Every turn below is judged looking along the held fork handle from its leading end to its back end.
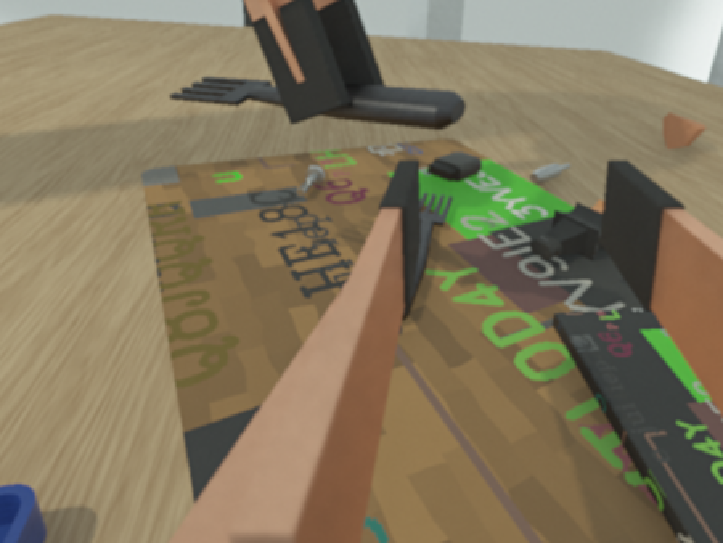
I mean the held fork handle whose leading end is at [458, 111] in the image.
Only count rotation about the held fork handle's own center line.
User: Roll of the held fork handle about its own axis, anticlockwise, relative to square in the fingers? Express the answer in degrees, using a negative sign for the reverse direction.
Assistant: +16
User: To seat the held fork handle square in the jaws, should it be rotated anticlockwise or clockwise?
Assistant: clockwise
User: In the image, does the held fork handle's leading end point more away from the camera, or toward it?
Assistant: toward
